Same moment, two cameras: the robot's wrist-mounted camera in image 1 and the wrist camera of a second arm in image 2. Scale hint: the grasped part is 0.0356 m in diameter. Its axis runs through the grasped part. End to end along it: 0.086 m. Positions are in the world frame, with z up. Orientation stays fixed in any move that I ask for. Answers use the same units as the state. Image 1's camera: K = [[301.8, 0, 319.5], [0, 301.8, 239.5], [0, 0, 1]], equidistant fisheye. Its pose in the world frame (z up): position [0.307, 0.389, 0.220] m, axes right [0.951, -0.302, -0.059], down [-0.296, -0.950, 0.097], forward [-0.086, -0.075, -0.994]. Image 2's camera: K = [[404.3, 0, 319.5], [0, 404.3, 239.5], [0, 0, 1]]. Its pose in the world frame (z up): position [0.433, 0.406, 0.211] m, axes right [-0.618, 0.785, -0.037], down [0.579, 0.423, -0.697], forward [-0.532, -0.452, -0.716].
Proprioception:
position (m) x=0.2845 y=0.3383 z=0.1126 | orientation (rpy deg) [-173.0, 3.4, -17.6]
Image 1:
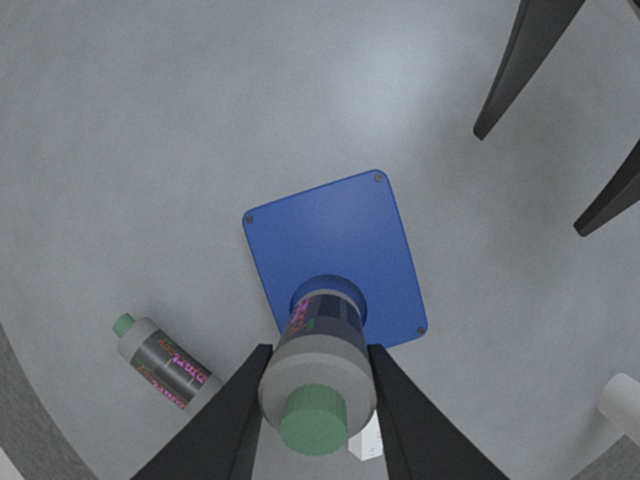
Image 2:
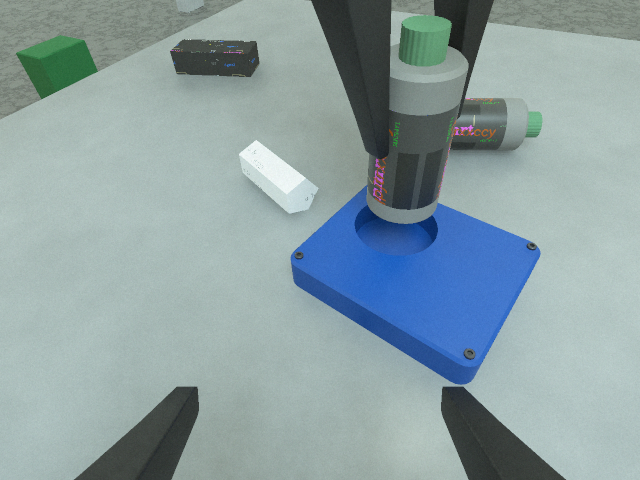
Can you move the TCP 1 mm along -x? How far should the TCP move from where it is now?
x=-0.0010 y=0.0000 z=0.0000
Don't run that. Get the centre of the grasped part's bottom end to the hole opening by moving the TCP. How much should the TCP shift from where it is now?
x=0.0002 y=-0.0011 z=-0.0164
